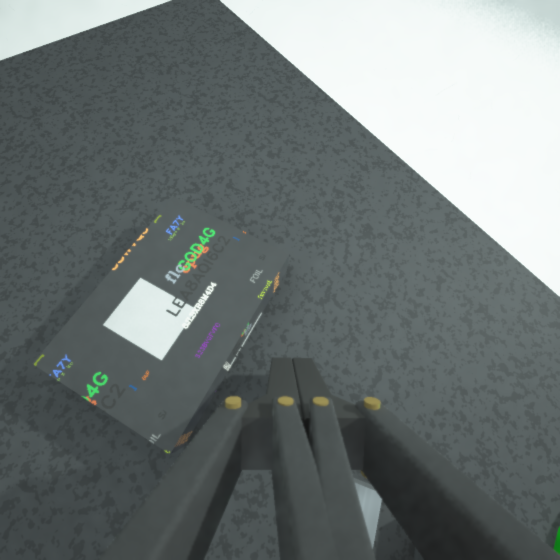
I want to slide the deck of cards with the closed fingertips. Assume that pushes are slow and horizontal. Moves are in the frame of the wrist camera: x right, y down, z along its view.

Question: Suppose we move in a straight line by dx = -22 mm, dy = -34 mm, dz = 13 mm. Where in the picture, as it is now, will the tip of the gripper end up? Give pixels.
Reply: [245, 295]

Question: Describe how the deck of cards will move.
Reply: It slides, and turns counterclockwise by about 20° (seen from above).

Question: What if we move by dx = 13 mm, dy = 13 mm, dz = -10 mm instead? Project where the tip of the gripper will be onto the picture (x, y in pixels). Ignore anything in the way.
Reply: [325, 415]
